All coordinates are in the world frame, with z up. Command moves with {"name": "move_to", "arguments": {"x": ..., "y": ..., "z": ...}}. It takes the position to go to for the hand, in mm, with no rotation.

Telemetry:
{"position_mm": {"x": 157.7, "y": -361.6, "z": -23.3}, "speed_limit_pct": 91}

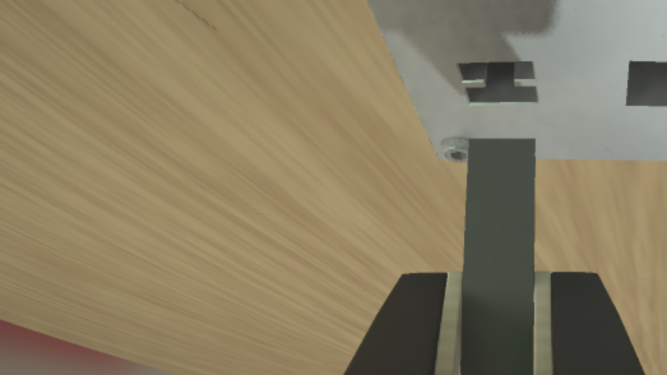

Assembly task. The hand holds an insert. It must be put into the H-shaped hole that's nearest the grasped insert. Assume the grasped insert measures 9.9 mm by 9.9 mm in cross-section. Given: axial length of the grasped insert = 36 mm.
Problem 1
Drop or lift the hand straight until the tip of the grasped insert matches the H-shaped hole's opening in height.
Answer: {"name": "move_to", "arguments": {"x": 157.7, "y": -361.6, "z": -33.1}}
